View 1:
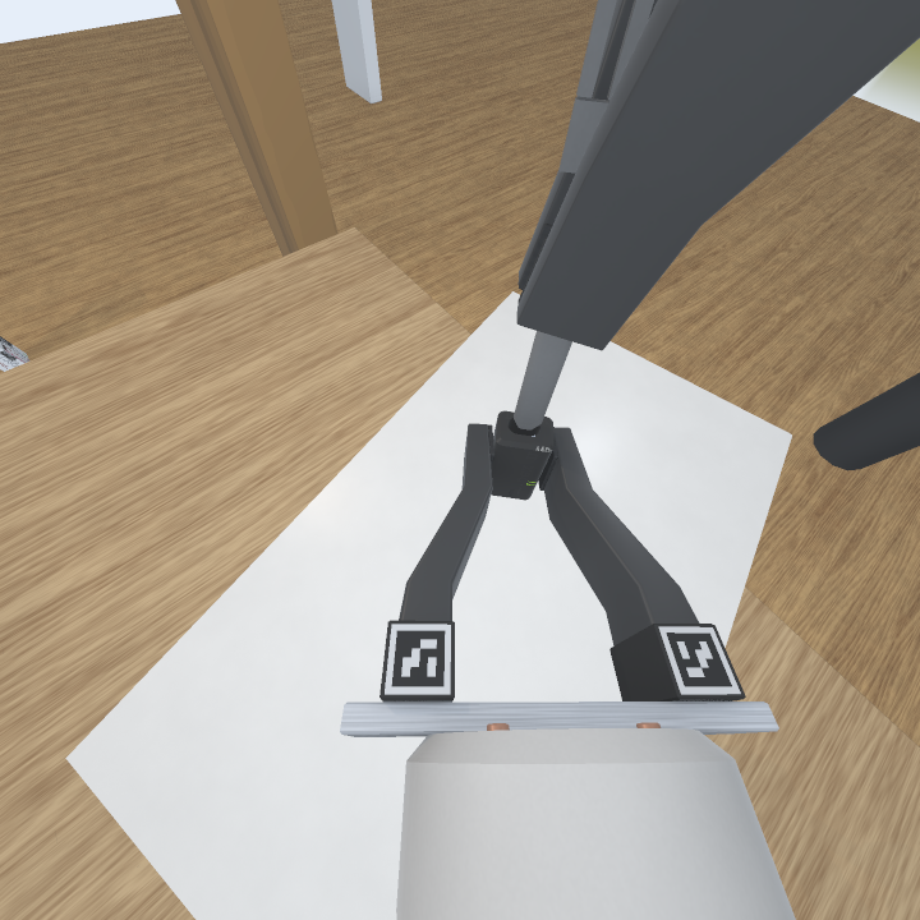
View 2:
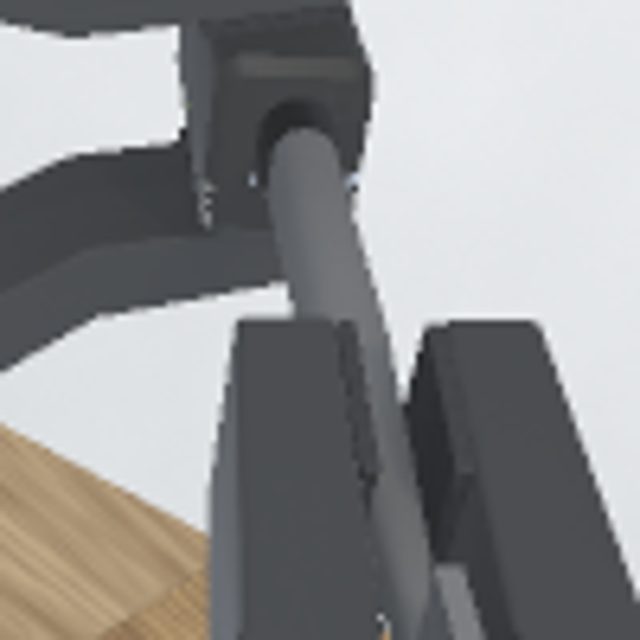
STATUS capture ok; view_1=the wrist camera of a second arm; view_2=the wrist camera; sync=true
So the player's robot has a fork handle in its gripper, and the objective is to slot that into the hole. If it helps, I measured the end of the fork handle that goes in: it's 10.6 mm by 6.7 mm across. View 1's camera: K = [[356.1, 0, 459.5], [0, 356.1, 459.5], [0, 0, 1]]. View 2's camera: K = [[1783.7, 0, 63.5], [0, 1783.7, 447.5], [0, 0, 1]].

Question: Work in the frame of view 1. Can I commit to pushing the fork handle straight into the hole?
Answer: Yes. It's lined up and straight, so slide it straight in.
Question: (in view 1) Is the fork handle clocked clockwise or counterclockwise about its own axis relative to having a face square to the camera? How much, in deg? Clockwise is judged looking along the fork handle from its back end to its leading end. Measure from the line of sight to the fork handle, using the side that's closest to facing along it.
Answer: 12 deg counterclockwise
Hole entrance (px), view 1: (524, 426)
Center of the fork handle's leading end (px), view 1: (525, 425)
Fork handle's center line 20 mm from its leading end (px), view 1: (538, 386)
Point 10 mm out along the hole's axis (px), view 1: (529, 408)
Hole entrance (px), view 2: (294, 150)
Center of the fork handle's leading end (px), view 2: (296, 156)
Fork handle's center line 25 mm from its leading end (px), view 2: (328, 282)
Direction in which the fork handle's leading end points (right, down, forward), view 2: [-0.02, -0.61, 0.79]
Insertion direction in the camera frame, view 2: [-0.02, -0.61, 0.79]
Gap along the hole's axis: 0.5 mm
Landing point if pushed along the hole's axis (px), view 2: (295, 154)
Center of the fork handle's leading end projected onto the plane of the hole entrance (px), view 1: (525, 426)
